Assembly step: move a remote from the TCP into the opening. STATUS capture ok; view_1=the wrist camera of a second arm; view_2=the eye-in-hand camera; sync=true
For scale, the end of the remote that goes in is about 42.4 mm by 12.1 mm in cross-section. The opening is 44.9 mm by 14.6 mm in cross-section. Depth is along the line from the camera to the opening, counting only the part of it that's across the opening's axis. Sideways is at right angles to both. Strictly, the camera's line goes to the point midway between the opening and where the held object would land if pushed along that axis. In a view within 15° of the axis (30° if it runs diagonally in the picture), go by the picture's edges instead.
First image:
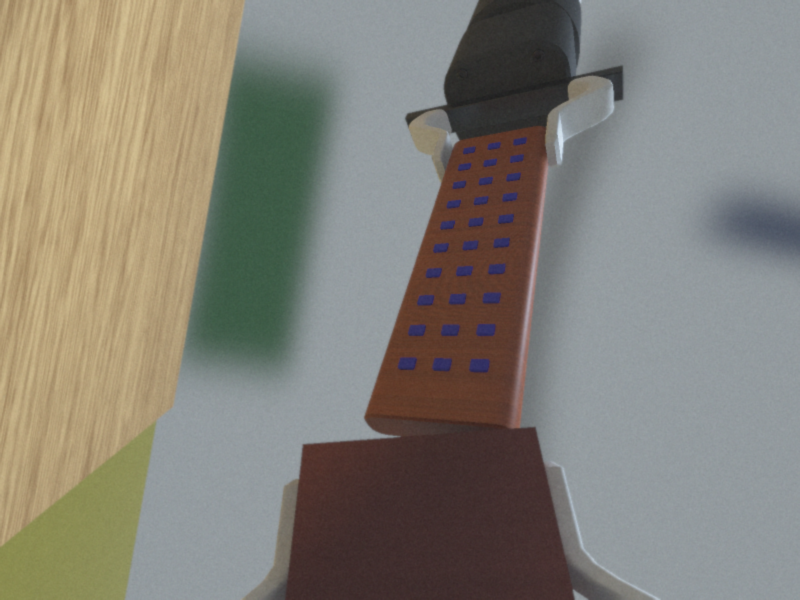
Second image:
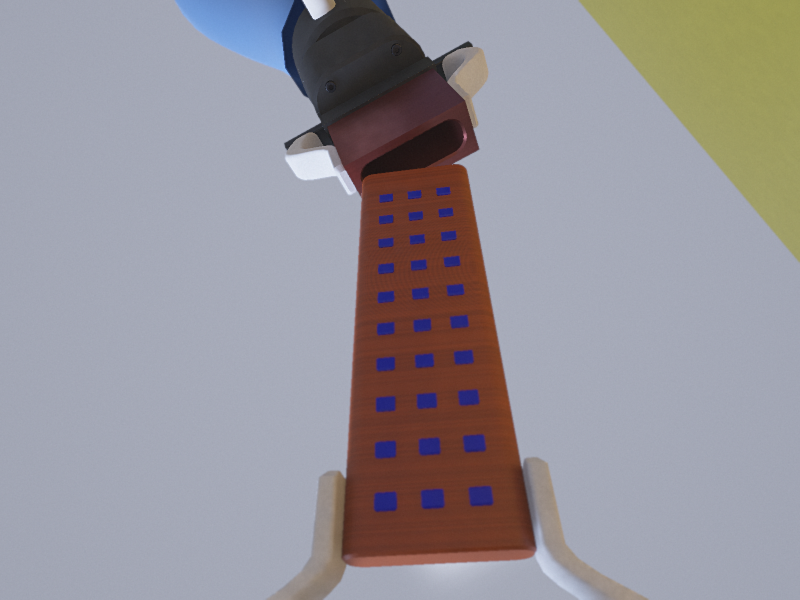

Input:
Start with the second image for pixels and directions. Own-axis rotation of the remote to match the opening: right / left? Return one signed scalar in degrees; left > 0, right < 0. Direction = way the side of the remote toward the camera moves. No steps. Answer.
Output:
14
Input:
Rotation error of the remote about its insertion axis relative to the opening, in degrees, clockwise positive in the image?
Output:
+14
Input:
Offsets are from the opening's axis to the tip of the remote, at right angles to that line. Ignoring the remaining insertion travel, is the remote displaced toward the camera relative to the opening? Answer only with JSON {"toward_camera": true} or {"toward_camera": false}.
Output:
{"toward_camera": false}
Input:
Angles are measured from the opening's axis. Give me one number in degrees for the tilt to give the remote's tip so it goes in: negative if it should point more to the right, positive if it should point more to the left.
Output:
+16°
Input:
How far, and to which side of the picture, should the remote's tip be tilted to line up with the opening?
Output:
16° to the left
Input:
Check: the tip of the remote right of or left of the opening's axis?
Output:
left
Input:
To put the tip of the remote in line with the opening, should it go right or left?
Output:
right
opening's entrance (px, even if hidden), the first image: (421, 455)
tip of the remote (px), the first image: (436, 431)
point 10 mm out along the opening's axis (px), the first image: (419, 417)
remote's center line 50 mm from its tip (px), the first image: (467, 290)
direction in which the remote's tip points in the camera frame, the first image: [-0.25, 0.76, -0.60]
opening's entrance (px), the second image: (413, 157)
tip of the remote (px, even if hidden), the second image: (414, 180)
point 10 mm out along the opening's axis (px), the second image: (421, 169)
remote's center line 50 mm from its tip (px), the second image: (420, 271)
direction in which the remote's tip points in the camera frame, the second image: [-0.02, -0.77, 0.64]
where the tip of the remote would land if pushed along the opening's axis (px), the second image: (409, 171)
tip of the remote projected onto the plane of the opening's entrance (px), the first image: (438, 461)
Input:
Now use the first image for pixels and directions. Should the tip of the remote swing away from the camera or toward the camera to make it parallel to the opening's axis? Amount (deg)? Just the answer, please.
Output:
toward, 1°
